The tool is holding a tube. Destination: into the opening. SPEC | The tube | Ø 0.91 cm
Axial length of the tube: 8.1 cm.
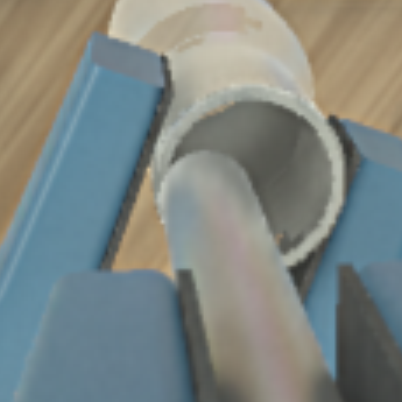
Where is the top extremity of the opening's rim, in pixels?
(251, 99)

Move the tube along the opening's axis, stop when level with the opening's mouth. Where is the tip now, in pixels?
(205, 194)

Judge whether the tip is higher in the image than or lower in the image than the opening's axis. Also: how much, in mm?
Lower, 1.1 mm

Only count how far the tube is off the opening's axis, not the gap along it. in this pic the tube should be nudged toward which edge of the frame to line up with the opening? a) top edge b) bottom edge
a

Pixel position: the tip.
(205, 196)

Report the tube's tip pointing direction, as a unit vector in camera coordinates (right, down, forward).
[-0.03, -0.31, 0.95]

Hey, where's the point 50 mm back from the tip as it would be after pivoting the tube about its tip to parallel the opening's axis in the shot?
(248, 343)

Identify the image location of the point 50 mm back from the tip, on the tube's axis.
(248, 343)

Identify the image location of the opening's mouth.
(250, 182)

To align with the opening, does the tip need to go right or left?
Right
